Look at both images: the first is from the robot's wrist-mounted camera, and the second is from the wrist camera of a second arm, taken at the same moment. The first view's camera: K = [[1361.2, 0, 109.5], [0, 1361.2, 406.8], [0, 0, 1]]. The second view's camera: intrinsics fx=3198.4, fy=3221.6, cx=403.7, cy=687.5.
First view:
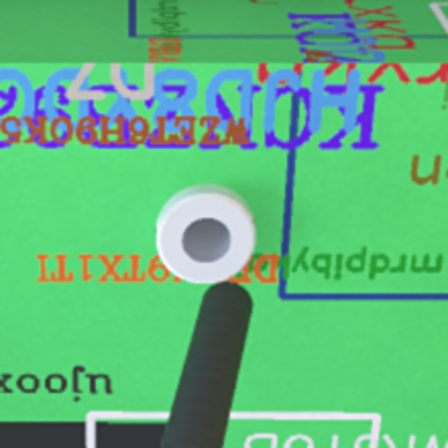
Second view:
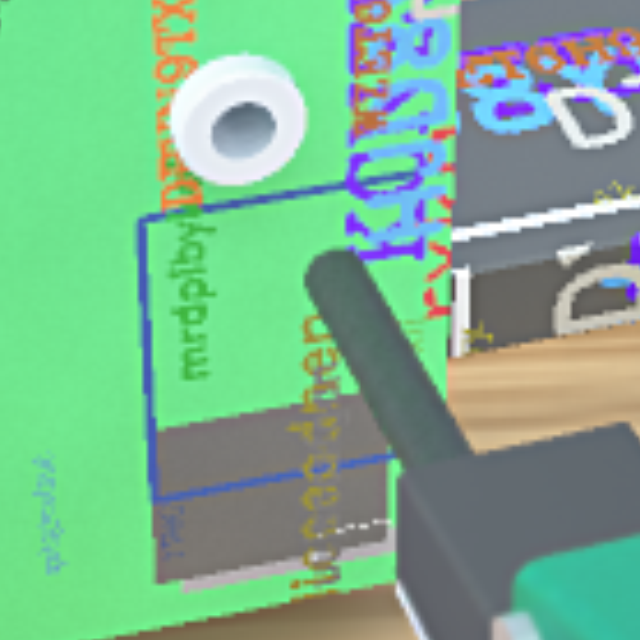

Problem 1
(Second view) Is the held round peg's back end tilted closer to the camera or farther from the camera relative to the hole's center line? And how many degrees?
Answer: Closer, 10 degrees
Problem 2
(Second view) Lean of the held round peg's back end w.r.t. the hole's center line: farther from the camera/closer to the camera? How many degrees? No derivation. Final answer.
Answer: Closer, 10 degrees
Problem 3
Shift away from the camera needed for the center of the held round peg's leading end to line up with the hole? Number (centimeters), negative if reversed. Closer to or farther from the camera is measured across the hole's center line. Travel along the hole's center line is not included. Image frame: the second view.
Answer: -0.2
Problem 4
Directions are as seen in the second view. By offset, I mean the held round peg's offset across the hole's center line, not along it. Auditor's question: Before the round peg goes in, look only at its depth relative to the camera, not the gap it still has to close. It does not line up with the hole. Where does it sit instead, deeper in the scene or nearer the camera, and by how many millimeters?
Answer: Deeper in the scene, 2 mm
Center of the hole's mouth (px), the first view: (206, 240)
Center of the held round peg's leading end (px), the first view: (227, 304)
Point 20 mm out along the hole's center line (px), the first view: (215, 322)
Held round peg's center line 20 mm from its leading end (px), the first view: (201, 410)
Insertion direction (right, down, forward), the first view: [0.01, -0.53, 0.85]
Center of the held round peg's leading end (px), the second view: (335, 277)
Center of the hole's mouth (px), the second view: (243, 131)
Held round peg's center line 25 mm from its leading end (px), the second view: (418, 424)
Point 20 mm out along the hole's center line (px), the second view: (307, 269)
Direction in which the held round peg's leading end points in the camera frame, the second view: [-0.27, -0.55, 0.79]
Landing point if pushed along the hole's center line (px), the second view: (269, 138)
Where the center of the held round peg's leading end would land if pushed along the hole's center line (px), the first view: (217, 222)
